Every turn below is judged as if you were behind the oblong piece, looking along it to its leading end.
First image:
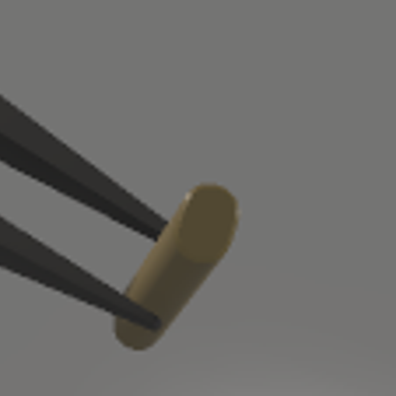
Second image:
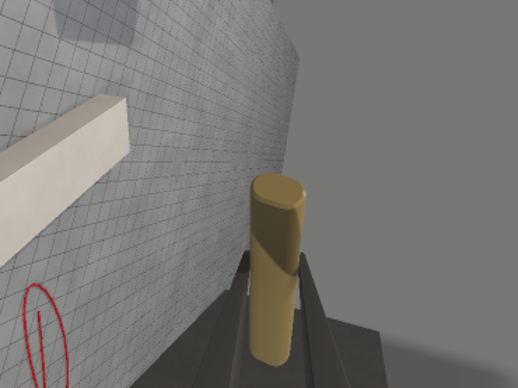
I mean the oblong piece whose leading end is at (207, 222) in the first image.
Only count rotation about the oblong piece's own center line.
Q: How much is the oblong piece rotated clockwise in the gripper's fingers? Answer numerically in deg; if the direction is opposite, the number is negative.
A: 18
